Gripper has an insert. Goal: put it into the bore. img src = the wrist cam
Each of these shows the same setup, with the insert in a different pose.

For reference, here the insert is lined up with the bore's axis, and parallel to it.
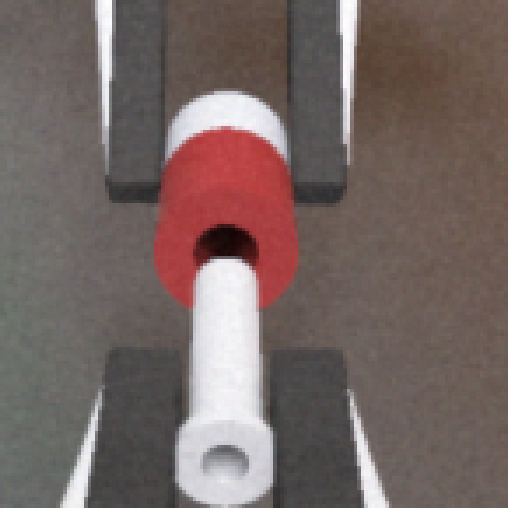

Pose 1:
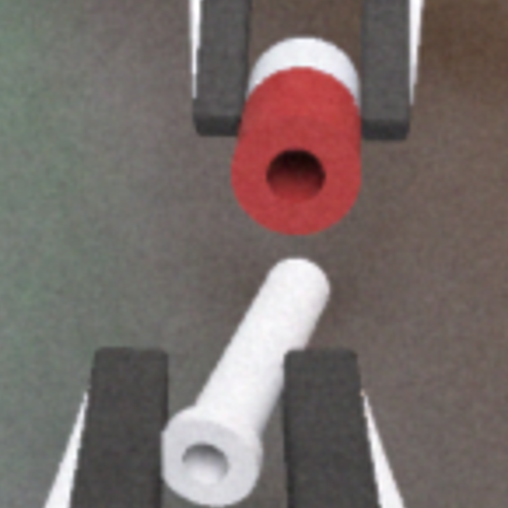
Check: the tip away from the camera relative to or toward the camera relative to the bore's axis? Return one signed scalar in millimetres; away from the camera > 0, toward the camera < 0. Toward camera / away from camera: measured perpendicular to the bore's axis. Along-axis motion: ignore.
0.8
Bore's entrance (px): (295, 175)
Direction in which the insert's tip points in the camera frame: [0.29, -0.26, 0.92]
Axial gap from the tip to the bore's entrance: 27.8 mm

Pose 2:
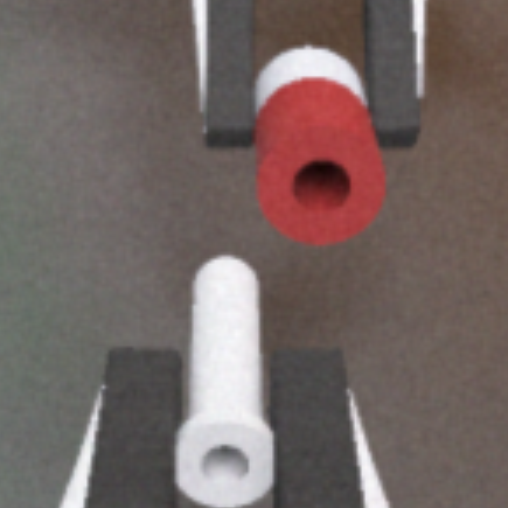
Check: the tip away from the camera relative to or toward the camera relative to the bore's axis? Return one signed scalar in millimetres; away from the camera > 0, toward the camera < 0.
-1.5
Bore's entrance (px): (321, 186)
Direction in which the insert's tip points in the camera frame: [0.02, -0.26, 0.97]
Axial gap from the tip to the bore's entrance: 27.5 mm

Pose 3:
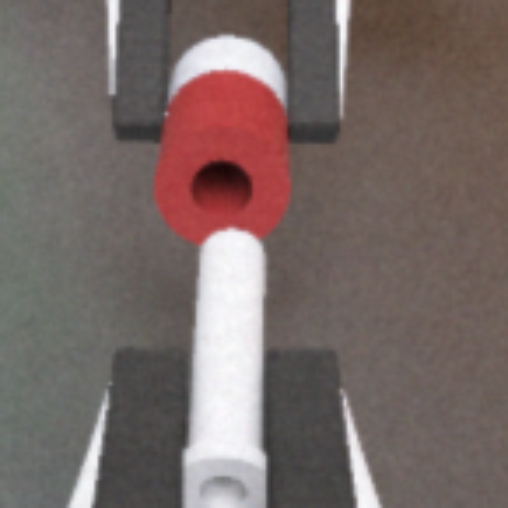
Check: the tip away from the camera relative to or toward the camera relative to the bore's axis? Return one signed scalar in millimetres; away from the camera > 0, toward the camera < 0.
-1.6
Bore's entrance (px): (221, 188)
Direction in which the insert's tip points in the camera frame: [0.04, -0.45, 0.89]
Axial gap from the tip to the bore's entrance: 19.7 mm

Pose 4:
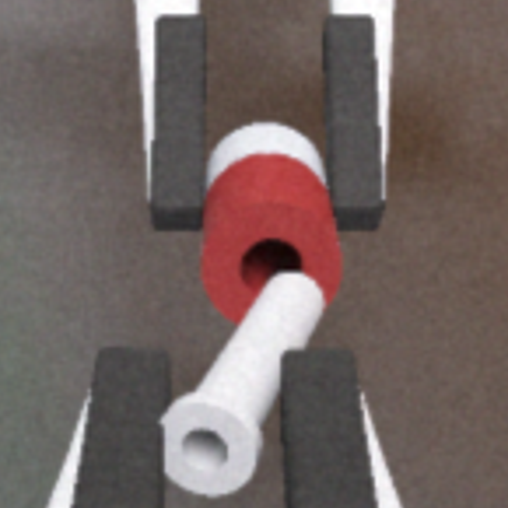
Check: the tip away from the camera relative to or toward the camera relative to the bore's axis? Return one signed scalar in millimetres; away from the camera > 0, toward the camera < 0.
-0.7
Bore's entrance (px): (271, 268)
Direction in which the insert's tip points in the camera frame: [0.28, -0.17, 0.95]
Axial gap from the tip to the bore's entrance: 11.6 mm
